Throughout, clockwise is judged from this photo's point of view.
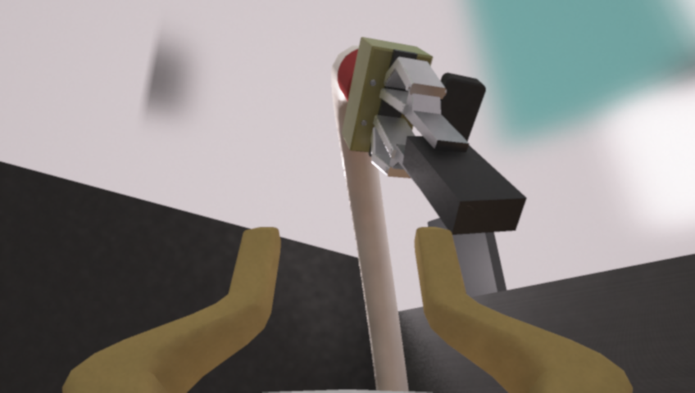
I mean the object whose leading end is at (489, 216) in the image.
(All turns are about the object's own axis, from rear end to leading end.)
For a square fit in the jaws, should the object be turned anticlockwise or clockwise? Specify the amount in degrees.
Clockwise, 7 degrees
